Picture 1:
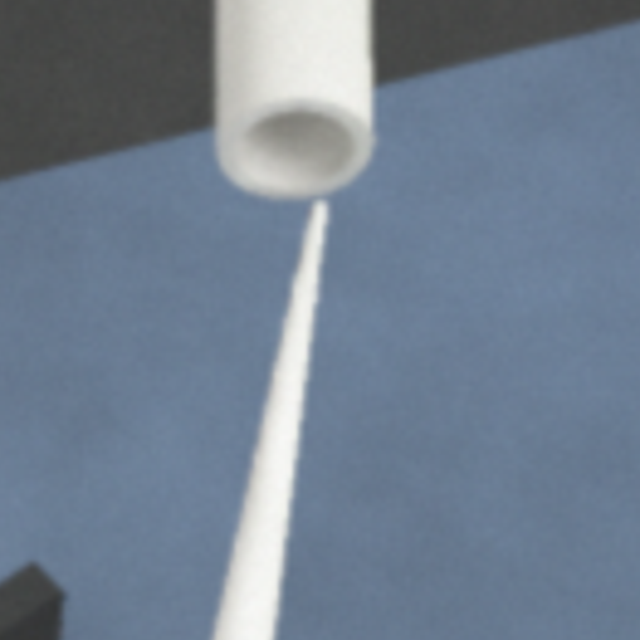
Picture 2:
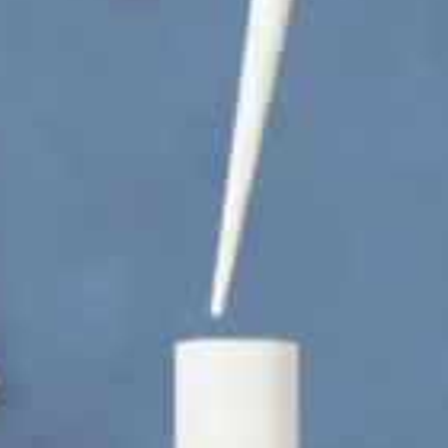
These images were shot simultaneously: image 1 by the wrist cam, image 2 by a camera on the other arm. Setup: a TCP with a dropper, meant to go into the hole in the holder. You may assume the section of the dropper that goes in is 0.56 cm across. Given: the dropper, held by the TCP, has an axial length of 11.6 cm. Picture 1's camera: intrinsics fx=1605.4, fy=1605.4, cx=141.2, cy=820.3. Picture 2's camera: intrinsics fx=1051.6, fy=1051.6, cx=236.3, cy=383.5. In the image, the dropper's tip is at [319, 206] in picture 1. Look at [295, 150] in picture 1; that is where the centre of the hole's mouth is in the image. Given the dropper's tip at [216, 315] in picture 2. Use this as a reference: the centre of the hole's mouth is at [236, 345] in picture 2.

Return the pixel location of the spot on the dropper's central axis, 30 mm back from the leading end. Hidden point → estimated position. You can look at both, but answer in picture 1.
[262, 526]

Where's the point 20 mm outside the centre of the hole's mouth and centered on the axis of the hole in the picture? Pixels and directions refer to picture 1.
[299, 364]

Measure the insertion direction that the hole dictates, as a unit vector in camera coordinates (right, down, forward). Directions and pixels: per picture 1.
[0.01, -0.97, 0.25]

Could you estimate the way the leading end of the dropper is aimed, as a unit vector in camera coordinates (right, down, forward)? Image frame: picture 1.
[0.18, -0.95, 0.24]

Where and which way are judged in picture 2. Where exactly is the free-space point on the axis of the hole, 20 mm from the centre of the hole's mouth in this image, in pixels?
[236, 159]

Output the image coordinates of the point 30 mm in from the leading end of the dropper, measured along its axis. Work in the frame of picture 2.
[263, 48]

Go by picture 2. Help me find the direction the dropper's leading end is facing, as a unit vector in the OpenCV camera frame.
[-0.17, 0.98, -0.05]

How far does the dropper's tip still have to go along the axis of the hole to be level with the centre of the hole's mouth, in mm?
3.5 mm

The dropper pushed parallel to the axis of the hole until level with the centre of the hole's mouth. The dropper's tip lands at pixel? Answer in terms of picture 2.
[216, 347]

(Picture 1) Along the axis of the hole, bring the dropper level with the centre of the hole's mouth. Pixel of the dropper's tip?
[318, 170]

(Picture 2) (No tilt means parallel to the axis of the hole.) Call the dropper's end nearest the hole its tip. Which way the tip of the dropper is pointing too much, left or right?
It points too much to the left.

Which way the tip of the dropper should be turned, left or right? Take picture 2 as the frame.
It should be turned to the right.

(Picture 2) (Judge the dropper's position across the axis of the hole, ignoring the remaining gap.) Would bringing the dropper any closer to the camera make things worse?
No

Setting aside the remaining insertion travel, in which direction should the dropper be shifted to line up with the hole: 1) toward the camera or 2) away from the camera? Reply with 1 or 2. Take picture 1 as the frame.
1
